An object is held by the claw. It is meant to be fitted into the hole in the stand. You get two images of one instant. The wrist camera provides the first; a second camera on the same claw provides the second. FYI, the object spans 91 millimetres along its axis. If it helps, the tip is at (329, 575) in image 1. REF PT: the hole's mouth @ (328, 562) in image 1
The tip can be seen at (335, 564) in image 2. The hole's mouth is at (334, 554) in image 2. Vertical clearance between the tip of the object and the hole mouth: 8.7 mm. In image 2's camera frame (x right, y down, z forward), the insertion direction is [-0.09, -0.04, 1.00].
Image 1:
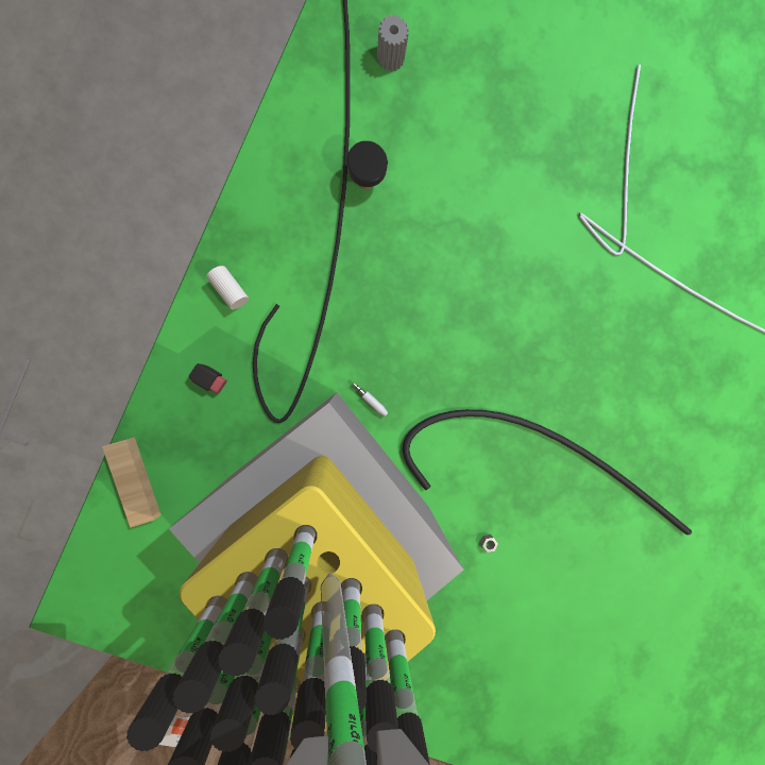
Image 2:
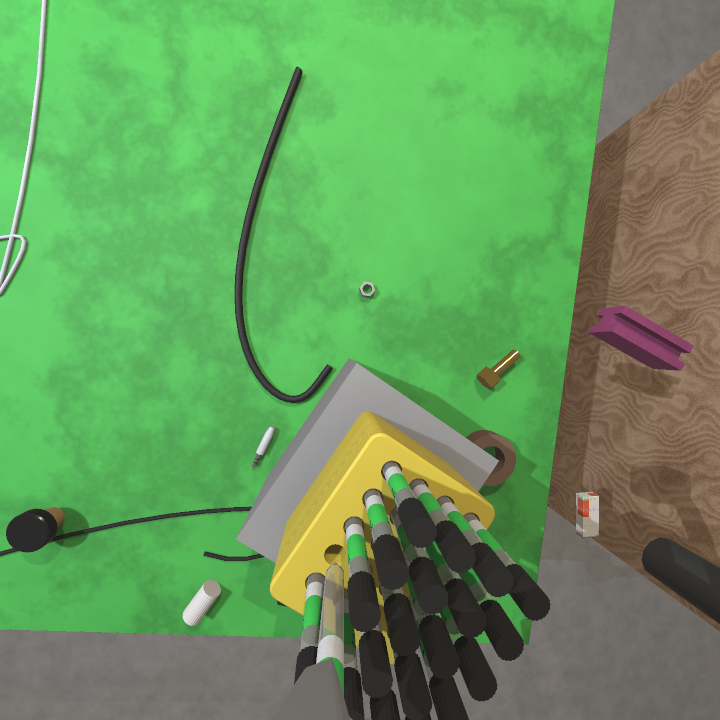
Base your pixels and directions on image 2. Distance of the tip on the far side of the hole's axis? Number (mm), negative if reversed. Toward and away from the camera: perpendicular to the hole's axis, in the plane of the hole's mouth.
-1.2

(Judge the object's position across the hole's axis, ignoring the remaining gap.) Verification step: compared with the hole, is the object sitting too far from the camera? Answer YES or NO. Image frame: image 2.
NO

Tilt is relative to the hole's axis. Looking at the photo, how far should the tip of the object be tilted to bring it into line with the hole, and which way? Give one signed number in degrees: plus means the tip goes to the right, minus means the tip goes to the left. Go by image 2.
-2°

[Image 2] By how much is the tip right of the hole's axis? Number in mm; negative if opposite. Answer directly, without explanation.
0.1

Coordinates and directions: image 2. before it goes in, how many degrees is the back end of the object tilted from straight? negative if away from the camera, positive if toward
+7°

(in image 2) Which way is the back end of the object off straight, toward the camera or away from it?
Toward the camera, by 7°.
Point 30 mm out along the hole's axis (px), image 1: (322, 611)
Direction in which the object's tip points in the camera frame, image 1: [-0.21, -0.03, 0.98]
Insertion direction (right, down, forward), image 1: [-0.09, -0.04, 1.00]
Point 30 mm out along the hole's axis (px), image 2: (335, 606)
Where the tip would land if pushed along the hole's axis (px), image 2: (335, 552)
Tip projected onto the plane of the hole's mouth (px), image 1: (331, 563)
